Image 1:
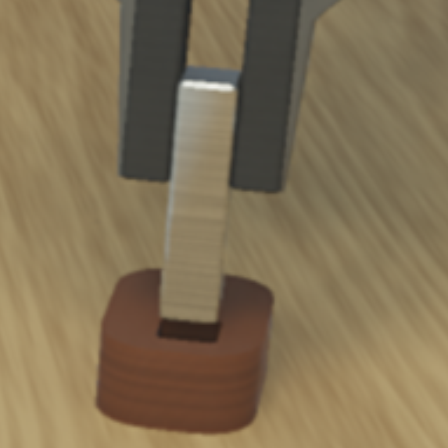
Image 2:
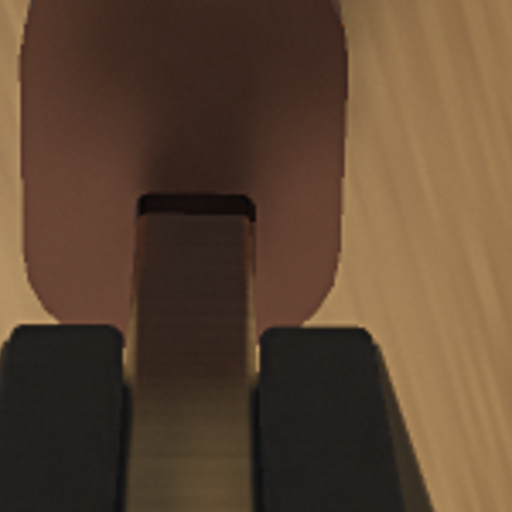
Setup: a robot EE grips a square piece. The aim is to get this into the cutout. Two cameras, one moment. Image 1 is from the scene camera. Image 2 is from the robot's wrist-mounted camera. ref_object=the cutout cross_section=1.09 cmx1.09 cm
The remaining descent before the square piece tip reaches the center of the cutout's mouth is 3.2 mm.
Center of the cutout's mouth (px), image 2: (194, 246)
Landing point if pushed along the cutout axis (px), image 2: (193, 244)
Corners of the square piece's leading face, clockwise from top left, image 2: (142, 216), (244, 217), (242, 306), (142, 305)
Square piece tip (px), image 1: (190, 312)
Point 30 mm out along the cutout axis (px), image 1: (203, 169)
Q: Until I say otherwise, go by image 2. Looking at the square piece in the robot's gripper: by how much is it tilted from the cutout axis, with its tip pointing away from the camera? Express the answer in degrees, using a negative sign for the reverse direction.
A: 0
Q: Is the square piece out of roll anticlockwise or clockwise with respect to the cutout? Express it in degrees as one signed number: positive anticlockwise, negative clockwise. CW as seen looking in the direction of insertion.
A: 0
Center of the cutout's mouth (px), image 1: (189, 329)
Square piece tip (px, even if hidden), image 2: (193, 261)
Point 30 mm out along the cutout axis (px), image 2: (192, 444)
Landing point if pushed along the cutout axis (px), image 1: (188, 328)
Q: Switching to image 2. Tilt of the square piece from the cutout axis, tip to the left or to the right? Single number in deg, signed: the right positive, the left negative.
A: 0
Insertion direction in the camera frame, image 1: [-0.02, 0.88, 0.47]
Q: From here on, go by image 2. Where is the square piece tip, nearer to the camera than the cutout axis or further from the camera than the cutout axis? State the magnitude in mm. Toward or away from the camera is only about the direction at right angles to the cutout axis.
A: 0.3 mm nearer
